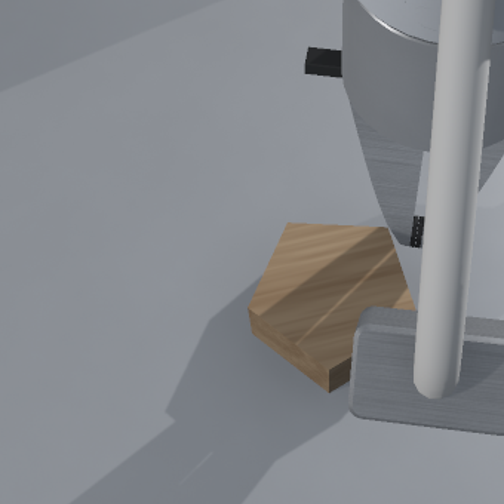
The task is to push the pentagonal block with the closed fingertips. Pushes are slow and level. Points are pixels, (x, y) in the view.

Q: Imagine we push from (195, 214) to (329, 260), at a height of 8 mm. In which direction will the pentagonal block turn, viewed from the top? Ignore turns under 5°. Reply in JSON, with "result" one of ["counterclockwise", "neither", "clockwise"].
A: {"result": "clockwise"}
